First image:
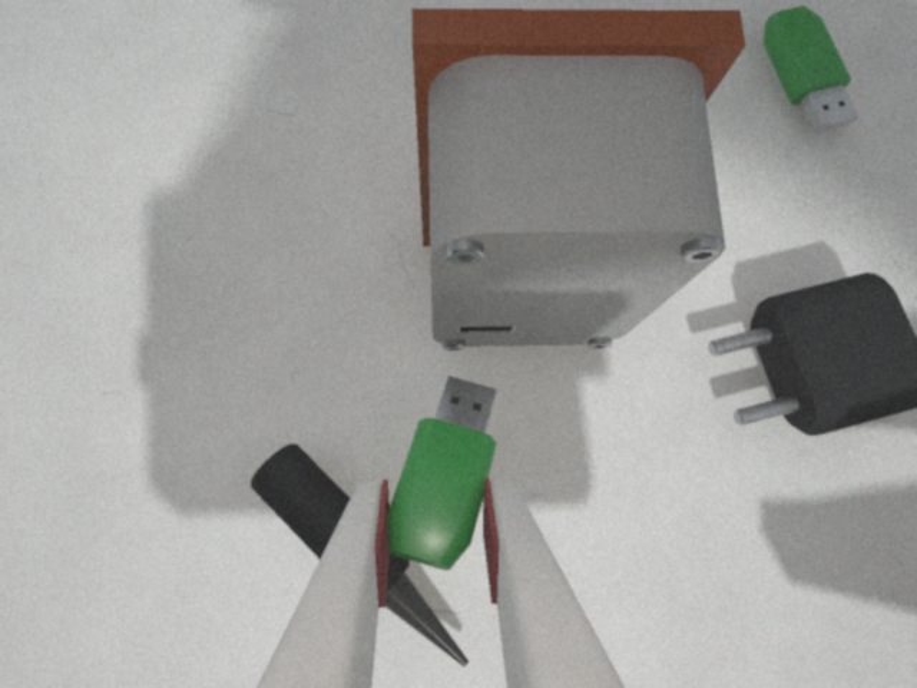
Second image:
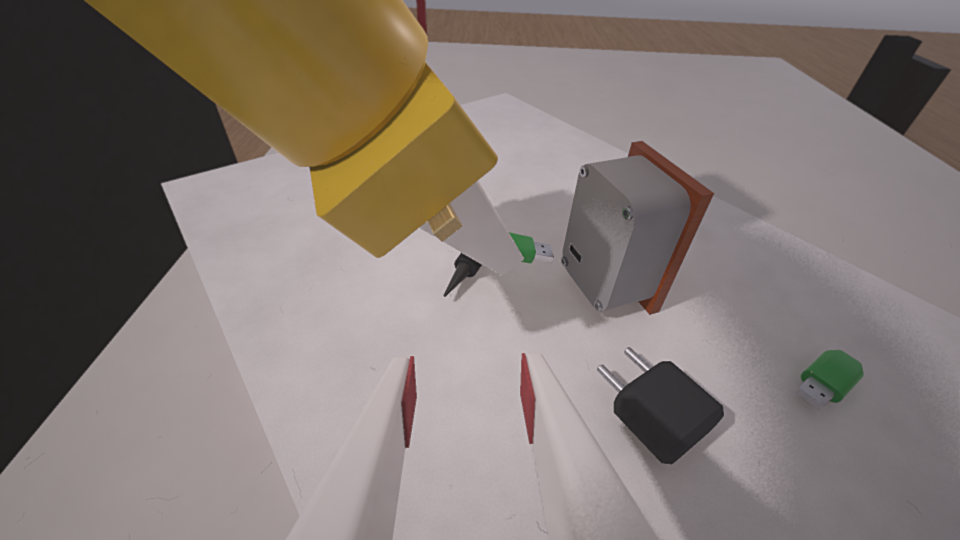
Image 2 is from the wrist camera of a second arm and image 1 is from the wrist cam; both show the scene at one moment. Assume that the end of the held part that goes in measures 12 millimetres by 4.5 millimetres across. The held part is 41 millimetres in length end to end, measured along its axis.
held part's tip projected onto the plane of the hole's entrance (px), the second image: (572, 249)

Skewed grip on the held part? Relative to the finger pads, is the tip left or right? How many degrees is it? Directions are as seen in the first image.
right, 17.6 degrees
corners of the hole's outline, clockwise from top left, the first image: (460, 326), (513, 325), (510, 331), (459, 332)
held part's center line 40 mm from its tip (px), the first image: (420, 556)
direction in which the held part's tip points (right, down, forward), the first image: [0.27, -0.84, 0.46]
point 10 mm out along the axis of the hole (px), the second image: (560, 256)

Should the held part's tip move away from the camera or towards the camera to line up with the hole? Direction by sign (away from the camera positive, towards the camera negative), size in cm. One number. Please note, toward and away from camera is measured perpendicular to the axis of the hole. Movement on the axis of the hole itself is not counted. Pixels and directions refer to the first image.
0.03

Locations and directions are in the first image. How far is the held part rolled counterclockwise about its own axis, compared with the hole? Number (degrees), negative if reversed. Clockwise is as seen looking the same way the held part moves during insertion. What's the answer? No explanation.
0.0
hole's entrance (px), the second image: (575, 253)
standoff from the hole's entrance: 1.38 cm
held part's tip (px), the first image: (471, 385)
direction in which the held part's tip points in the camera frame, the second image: [0.96, 0.18, 0.22]
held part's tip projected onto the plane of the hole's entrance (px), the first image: (470, 329)

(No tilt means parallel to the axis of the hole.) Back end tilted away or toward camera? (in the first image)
toward

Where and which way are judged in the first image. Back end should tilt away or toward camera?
away
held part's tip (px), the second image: (551, 254)
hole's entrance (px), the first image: (485, 328)
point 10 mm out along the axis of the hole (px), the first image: (487, 369)
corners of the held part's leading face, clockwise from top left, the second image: (550, 244), (554, 257), (551, 263), (548, 250)

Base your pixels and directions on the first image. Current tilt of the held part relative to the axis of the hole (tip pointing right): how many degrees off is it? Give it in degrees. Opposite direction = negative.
16.4
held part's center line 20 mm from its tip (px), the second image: (518, 247)

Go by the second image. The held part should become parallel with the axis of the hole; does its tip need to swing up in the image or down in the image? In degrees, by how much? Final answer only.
up, 22.6 degrees

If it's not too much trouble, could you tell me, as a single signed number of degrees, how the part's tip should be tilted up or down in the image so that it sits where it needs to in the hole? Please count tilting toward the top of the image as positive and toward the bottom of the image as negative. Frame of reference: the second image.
+22.6°

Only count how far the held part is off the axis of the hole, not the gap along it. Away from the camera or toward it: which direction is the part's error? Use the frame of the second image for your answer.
Away from the camera.

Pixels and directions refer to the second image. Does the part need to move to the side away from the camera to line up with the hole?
No
